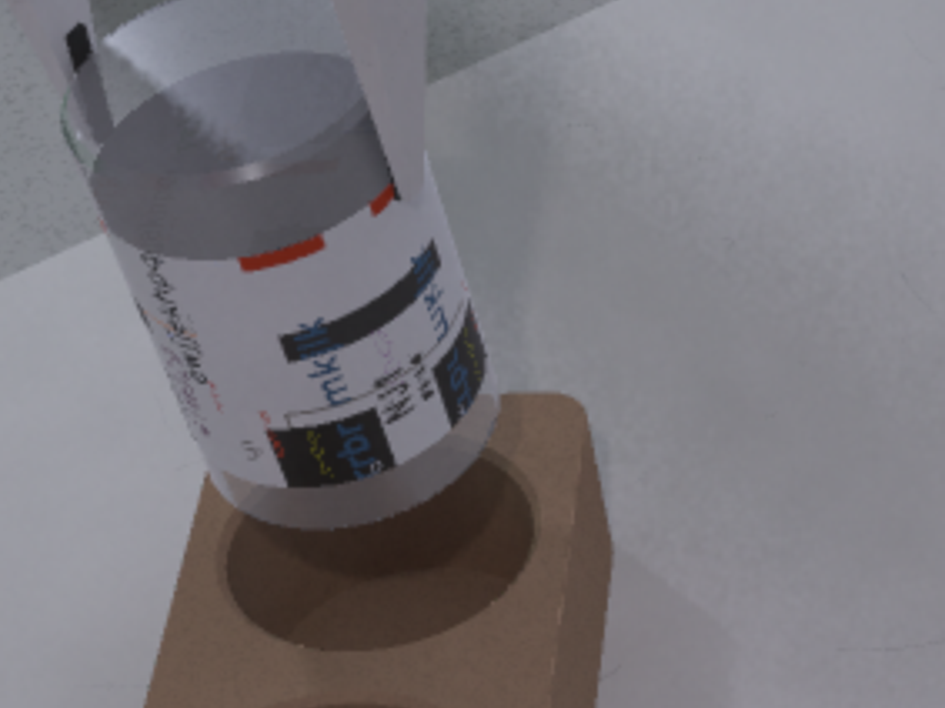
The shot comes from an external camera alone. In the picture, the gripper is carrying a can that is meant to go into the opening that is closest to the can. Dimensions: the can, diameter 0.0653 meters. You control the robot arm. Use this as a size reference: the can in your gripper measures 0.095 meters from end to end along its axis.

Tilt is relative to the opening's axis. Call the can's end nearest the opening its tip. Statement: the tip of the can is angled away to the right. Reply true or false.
true
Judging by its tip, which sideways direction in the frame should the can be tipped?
Left
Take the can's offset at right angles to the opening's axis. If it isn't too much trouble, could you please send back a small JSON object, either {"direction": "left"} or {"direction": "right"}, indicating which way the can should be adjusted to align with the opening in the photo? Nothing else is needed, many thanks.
{"direction": "left"}
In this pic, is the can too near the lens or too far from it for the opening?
Too far
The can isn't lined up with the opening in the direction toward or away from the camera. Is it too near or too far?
Too far
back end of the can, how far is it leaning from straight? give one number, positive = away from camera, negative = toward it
-2°
